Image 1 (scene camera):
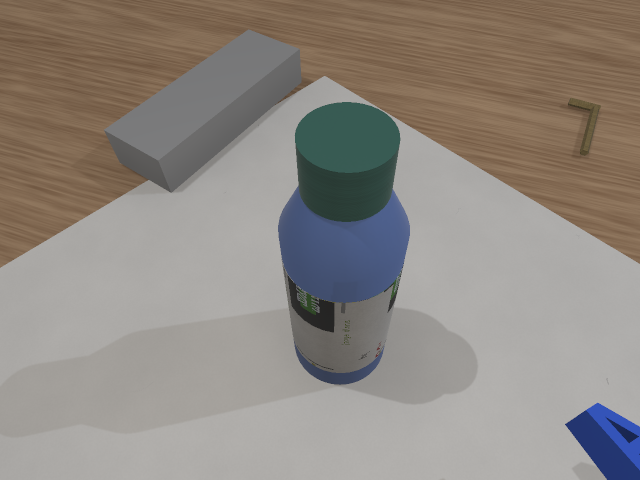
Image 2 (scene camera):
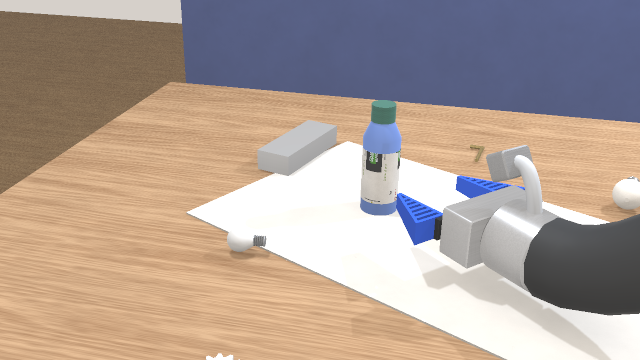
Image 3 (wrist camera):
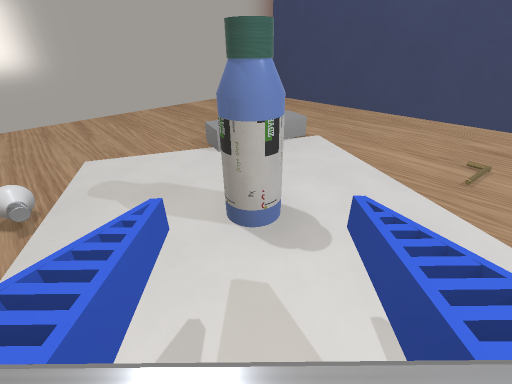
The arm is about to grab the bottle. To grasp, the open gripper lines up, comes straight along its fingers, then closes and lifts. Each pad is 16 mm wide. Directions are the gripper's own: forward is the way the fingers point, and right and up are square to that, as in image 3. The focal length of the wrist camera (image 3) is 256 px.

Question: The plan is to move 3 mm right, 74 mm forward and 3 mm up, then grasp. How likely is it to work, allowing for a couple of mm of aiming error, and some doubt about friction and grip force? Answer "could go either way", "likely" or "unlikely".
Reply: could go either way
